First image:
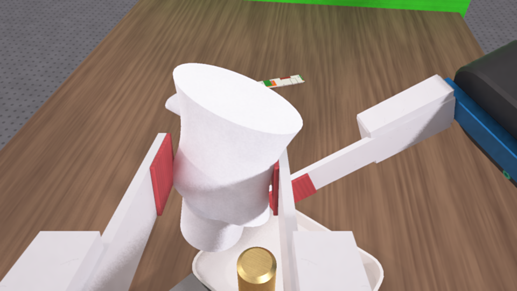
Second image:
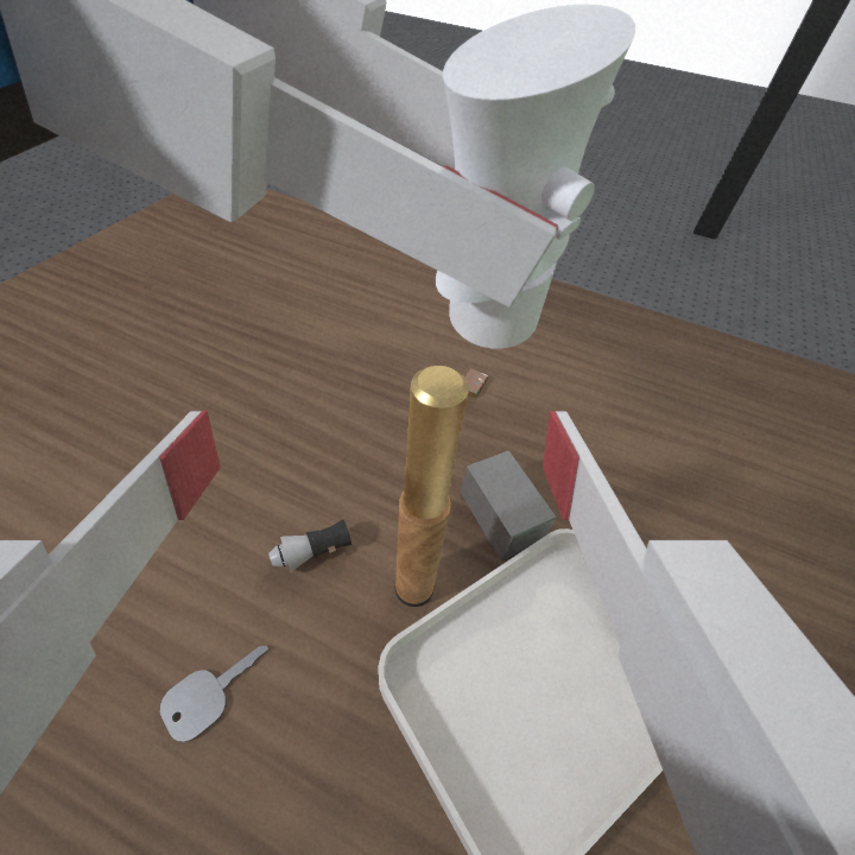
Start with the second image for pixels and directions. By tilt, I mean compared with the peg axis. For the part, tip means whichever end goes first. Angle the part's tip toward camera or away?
toward

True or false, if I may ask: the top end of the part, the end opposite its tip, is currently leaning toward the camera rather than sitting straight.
True

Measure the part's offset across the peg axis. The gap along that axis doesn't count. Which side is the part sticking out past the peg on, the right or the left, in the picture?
right

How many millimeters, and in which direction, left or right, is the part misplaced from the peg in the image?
12 mm, right

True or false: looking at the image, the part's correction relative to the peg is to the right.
False

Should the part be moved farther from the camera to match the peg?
No

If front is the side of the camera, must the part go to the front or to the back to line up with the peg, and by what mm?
To the front, 17 mm.

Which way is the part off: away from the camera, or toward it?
away
